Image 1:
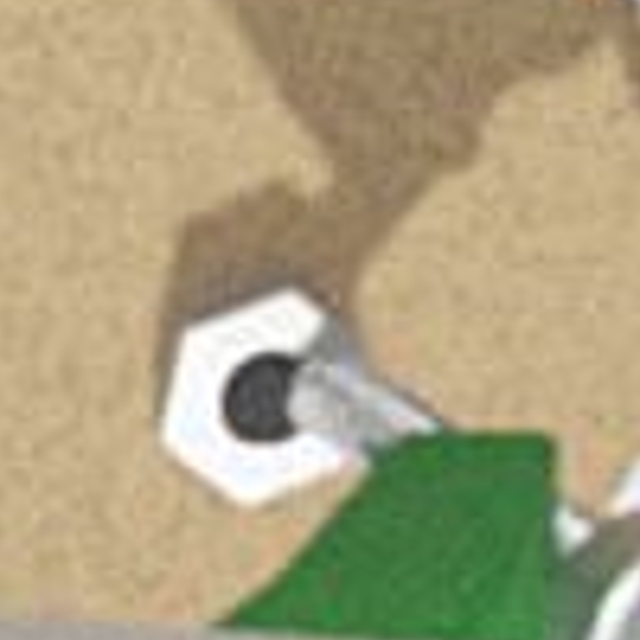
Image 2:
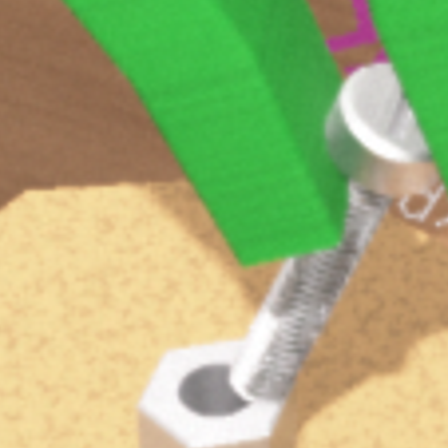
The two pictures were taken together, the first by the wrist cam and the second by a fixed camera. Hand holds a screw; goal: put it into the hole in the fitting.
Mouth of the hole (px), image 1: (269, 399)
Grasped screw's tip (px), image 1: (329, 392)
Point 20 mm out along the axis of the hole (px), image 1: (307, 514)
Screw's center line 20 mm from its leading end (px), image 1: (487, 504)
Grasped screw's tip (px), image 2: (258, 380)
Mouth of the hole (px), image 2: (216, 390)
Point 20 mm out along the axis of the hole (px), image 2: (210, 234)
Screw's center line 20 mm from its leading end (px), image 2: (329, 248)
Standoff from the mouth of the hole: 1 mm
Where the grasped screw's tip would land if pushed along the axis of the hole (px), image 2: (258, 389)
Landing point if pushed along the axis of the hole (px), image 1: (327, 387)
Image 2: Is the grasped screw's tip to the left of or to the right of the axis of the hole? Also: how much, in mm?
Right, 4 mm
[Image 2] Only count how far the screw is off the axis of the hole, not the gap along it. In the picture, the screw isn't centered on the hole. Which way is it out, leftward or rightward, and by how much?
Rightward, 4 mm
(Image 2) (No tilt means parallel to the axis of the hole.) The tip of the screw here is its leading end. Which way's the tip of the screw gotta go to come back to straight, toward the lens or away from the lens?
Toward
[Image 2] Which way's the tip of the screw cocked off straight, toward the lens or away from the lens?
Away
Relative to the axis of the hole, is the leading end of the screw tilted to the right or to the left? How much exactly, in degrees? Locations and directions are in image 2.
Left, 20°
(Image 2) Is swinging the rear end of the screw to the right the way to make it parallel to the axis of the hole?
No
